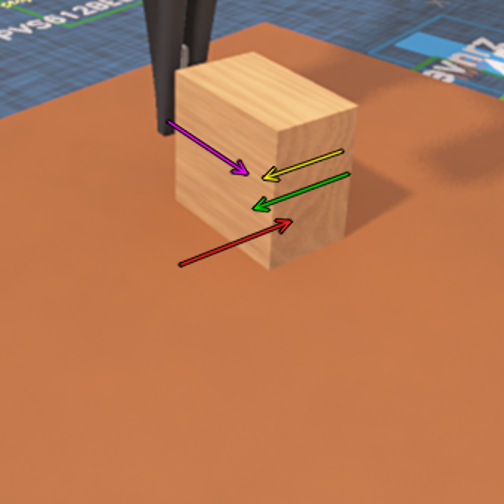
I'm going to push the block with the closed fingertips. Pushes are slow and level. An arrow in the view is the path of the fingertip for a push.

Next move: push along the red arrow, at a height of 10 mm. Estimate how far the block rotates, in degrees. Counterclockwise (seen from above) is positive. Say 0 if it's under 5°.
34

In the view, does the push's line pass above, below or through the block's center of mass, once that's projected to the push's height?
Below it

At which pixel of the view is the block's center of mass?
[260, 156]

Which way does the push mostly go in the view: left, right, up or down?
right

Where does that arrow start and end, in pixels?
From [180, 264] to [289, 221]
